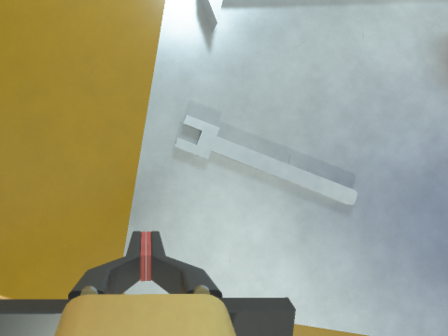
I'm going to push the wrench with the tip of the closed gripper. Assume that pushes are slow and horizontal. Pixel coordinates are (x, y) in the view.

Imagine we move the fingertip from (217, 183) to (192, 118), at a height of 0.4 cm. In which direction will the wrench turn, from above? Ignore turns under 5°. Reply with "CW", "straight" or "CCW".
CW
